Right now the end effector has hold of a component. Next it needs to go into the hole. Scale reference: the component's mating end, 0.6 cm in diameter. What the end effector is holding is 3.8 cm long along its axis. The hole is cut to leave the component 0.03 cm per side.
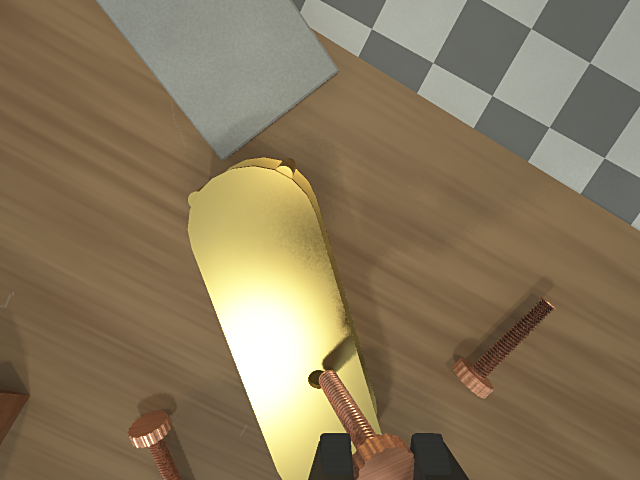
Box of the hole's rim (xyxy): [307, 369, 329, 388]
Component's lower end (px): (327, 378)
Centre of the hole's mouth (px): (318, 379)

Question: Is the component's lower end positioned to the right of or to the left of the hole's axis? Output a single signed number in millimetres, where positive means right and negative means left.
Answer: 2.7

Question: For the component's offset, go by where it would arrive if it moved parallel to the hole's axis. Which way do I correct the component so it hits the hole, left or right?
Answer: left
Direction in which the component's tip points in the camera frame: [-0.30, -0.26, 0.92]

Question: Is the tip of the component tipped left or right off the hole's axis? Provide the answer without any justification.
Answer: Left
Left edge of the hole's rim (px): (307, 379)
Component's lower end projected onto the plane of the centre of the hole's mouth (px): (327, 371)

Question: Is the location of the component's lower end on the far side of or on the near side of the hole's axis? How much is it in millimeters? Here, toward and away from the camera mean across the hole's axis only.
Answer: 2.6 mm to the near side

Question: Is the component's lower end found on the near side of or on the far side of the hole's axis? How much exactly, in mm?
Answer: 2.6 mm to the near side
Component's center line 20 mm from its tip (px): (354, 422)
